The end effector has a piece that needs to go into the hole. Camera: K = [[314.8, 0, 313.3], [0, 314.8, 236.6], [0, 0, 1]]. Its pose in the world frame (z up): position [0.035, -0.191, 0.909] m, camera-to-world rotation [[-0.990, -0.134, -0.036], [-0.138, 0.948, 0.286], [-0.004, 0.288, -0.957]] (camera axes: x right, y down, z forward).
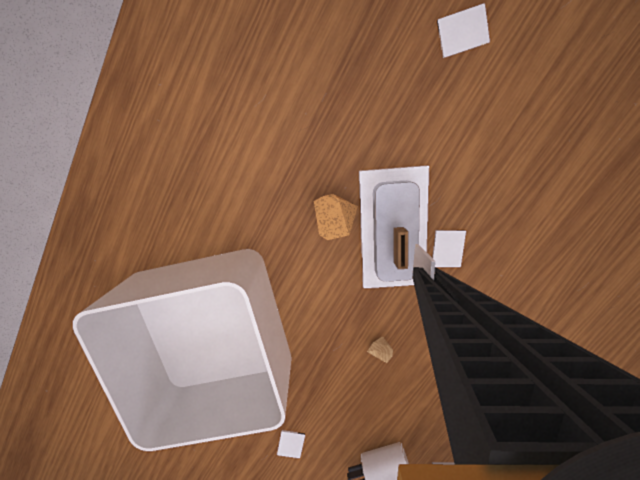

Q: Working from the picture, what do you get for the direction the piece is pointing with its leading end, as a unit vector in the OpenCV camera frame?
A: [0.02, -0.28, 0.96]

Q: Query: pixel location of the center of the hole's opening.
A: x=403, y=251

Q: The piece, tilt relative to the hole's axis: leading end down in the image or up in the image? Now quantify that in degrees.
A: Down, 1°

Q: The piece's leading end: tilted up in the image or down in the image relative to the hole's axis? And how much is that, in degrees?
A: Down, 1°

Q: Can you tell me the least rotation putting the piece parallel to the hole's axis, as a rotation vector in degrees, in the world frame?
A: [0, -1, 0]

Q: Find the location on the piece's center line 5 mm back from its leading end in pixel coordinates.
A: x=417, y=264

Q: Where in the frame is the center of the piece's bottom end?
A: x=415, y=261

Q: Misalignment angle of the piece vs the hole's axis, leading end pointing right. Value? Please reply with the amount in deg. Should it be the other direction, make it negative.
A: 1

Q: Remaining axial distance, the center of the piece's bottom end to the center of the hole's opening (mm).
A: 28.3 mm

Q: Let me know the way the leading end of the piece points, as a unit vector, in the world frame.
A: [-0.02, 0.01, -1.00]

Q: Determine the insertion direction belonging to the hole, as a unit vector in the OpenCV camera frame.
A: [0.00, -0.29, 0.96]

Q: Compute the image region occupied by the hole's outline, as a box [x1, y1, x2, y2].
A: [401, 234, 405, 266]

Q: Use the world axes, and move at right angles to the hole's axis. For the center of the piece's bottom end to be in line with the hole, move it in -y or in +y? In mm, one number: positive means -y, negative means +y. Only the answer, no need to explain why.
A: -2.7

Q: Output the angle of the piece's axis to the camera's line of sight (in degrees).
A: 26°

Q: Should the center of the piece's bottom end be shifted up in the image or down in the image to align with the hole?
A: Down

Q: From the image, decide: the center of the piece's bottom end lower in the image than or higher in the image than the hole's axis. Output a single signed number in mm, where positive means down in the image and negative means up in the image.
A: -2.8

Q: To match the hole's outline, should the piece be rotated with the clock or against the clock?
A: against

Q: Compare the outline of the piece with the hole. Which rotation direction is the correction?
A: Counterclockwise

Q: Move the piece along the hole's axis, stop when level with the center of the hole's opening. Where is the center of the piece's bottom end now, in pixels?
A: x=403, y=247

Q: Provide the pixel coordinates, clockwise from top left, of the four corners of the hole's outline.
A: x=401, y=235, x=405, y=234, x=405, y=266, x=401, y=266
